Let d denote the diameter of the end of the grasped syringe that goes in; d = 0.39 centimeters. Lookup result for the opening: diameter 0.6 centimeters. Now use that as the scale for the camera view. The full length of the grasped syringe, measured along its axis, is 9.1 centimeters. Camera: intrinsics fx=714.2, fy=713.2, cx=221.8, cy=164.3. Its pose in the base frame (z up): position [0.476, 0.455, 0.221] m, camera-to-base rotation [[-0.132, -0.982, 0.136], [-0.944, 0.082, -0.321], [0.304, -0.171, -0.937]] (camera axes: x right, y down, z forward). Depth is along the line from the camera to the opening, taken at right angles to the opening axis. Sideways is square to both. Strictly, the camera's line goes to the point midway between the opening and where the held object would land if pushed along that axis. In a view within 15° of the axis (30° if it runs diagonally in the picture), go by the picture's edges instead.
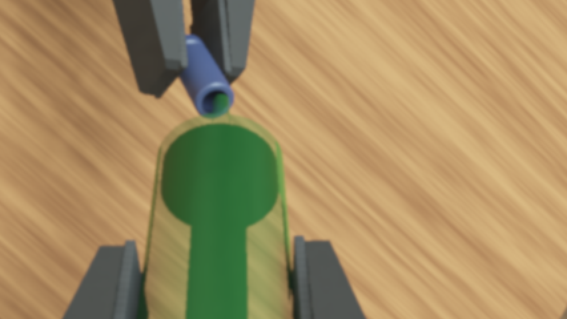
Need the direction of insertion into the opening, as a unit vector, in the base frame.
[0.72, 0.00, -0.70]
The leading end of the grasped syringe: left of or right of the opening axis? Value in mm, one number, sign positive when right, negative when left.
1.3
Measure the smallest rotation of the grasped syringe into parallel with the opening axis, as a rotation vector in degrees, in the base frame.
[13, 5, 13]
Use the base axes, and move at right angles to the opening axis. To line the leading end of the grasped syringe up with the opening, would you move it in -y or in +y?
+y
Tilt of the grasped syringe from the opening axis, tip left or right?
Right
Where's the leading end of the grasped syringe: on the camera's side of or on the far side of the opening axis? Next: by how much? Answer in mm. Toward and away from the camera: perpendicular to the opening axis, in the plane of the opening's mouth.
0.0 mm
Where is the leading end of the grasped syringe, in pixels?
(221, 100)
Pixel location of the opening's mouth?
(215, 102)
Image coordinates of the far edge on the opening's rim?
(221, 111)
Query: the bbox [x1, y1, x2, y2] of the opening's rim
[201, 89, 228, 114]
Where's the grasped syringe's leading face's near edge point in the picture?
(218, 94)
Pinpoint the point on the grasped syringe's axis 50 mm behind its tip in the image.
(217, 289)
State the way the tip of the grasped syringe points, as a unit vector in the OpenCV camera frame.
[0.01, -0.65, 0.76]
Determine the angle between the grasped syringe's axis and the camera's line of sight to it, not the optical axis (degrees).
35°
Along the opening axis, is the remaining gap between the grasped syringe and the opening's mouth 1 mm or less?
Yes
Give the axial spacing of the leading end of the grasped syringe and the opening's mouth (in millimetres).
0.7 mm
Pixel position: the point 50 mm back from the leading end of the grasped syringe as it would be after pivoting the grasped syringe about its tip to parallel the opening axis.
(321, 268)
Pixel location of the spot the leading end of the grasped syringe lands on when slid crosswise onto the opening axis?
(216, 103)
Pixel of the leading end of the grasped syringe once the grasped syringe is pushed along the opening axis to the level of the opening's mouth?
(220, 98)
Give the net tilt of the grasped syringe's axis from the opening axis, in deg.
19°
